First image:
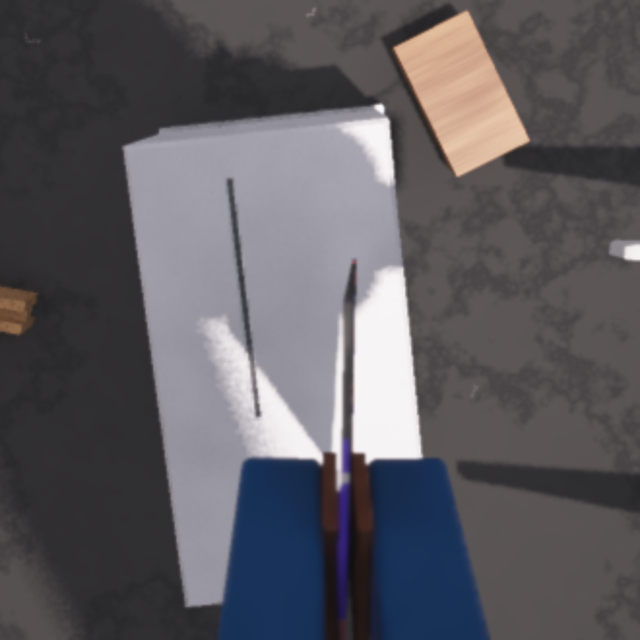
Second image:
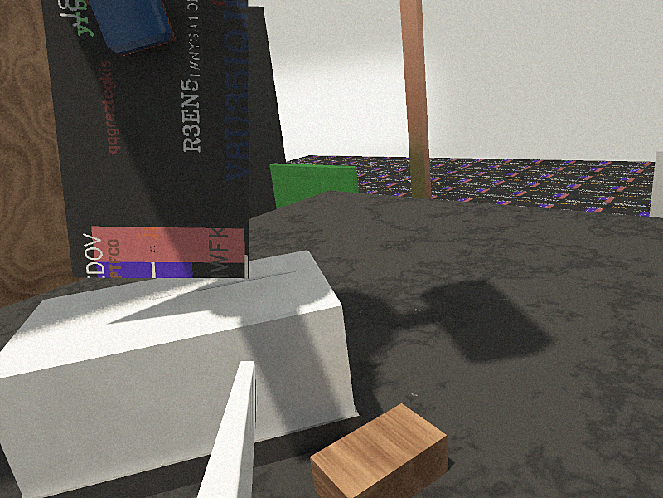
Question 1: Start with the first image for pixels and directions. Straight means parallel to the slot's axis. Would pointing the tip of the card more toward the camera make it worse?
No

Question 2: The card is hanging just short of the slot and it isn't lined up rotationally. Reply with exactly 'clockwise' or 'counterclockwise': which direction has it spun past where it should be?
clockwise

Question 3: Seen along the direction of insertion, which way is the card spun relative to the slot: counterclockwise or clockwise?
It's spun clockwise.

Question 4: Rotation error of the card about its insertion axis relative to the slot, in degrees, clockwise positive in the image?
+7

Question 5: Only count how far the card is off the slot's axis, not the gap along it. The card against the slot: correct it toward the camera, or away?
toward the camera

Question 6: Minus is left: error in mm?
25.7 mm

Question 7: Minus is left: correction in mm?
-25.7 mm

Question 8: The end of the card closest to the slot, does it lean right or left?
It leans right.

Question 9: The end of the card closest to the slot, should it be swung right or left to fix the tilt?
It should be swung left.

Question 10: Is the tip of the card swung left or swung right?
It's swung right.
